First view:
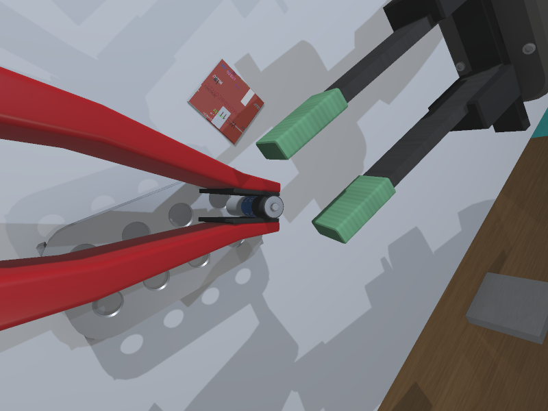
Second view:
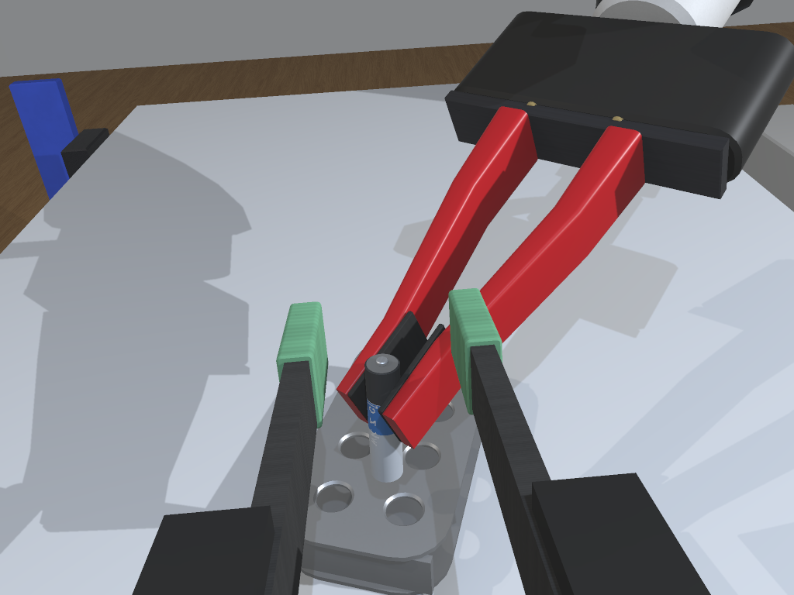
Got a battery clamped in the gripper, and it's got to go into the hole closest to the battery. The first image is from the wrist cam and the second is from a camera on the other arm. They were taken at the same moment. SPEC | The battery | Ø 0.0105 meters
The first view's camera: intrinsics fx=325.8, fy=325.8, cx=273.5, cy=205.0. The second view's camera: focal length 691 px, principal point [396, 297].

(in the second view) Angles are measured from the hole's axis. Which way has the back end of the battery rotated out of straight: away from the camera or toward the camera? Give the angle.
Away from the camera, 1.6°
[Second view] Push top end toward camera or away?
toward
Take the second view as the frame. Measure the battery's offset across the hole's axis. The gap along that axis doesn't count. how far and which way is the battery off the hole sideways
4.5 mm left
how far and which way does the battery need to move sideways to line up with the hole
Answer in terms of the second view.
4.5 mm right
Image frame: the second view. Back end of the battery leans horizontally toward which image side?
Right
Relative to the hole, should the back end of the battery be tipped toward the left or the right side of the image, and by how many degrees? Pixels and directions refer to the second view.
Toward the left side, 1.9 degrees
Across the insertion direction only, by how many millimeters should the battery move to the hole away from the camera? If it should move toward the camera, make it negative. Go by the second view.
-2.1 mm
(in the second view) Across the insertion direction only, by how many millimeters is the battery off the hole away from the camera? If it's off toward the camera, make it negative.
+2.1 mm
